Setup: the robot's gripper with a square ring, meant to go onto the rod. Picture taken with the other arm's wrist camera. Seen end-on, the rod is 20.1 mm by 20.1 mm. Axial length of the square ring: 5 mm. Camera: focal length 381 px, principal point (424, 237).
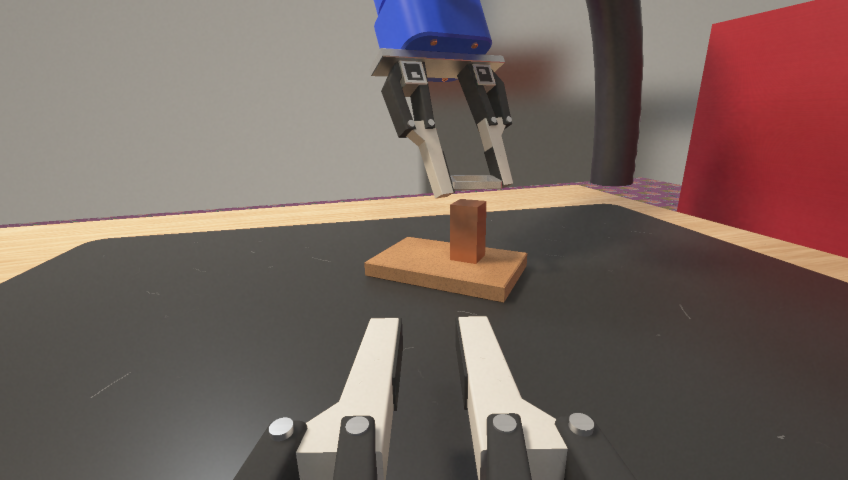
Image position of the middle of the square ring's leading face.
(472, 185)
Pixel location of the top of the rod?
(468, 202)
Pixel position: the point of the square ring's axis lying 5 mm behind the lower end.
(472, 178)
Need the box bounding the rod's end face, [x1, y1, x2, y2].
[449, 198, 486, 207]
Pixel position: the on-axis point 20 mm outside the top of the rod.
(468, 174)
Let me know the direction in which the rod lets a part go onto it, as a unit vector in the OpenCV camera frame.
[0.02, 0.95, 0.31]
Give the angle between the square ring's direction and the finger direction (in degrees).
26
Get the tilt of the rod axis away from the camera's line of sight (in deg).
77
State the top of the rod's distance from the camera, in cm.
27.0 cm
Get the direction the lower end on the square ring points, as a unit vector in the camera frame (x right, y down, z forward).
[0.00, 0.96, 0.29]
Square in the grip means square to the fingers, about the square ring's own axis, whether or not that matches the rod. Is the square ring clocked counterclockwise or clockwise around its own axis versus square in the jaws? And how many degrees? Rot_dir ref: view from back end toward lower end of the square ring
27° clockwise
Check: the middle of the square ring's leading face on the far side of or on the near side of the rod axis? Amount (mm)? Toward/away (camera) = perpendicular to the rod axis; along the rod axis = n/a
Unclear from this view: probably between 2.0 mm to the far side and 16.0 mm to the far side. A closer look or another angle would help.
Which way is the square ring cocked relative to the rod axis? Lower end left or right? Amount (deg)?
1° left
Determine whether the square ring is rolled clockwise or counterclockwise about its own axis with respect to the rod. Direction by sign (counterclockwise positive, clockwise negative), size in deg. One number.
31
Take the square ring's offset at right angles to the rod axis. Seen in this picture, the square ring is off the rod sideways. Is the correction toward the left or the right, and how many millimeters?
Toward the left, 2.7 mm
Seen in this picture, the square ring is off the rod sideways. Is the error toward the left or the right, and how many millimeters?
Toward the right, 2.7 mm
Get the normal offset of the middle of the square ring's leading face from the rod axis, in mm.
8.3
